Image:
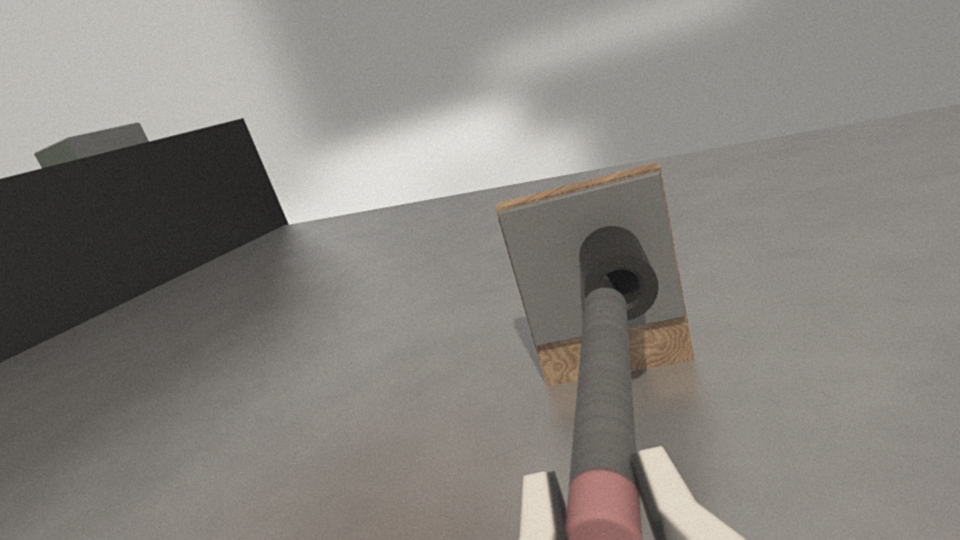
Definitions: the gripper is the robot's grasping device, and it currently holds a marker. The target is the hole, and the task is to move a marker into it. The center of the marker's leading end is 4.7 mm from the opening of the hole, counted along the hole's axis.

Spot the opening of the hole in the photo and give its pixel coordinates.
(621, 289)
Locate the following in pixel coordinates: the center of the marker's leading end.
(605, 277)
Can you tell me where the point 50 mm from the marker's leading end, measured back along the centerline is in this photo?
(604, 335)
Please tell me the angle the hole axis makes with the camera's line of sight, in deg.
25 deg
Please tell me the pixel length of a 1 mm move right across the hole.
2.3
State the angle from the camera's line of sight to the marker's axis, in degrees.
24 deg
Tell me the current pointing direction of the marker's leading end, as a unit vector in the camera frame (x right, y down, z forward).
[0.21, -0.40, 0.89]
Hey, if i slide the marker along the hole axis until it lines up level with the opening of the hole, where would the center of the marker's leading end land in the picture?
(604, 273)
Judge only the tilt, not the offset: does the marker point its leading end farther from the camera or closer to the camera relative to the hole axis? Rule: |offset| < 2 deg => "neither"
neither
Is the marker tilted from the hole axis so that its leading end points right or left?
Right
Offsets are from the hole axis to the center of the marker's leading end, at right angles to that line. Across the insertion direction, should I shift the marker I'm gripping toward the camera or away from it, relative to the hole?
I should shift it away from the camera.
